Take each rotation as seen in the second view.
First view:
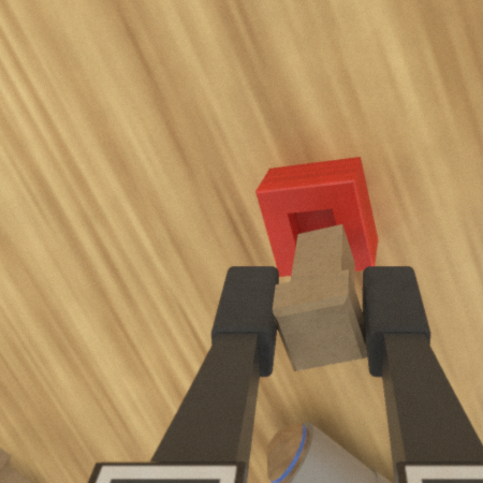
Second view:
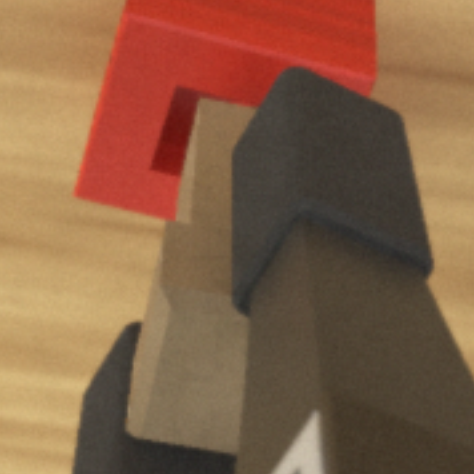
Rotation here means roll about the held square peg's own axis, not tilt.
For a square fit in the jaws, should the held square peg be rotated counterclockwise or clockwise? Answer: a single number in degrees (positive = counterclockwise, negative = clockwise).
-16

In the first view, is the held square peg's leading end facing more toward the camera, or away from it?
away

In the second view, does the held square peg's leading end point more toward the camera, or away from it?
away
